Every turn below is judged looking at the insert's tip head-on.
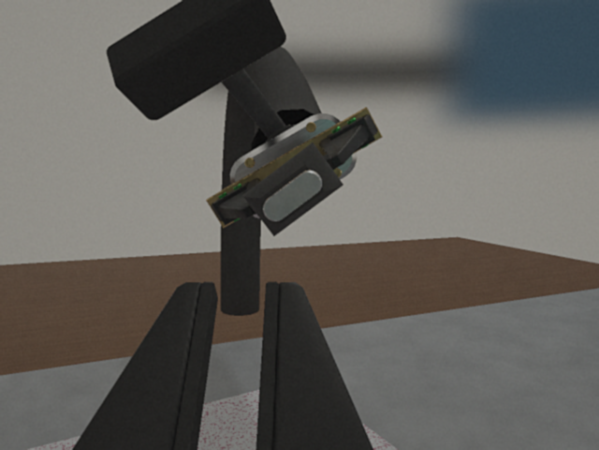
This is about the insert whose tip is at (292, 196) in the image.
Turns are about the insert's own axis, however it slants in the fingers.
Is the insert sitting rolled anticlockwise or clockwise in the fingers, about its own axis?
Anticlockwise

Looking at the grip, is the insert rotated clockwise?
No
